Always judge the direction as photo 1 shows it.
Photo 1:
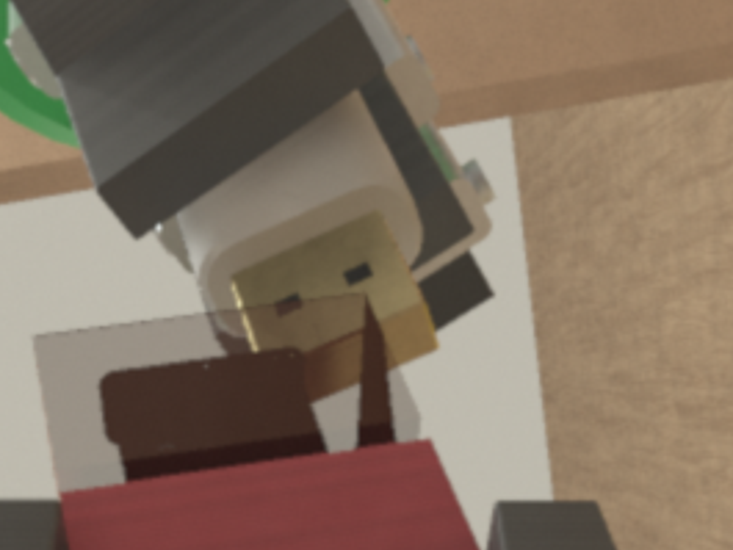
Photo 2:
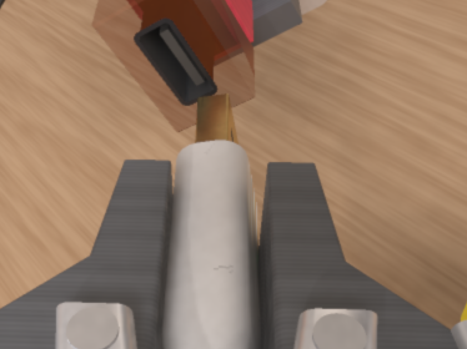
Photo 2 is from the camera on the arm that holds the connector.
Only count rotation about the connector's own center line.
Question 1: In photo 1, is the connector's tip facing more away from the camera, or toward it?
toward
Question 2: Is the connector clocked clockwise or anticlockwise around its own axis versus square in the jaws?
clockwise
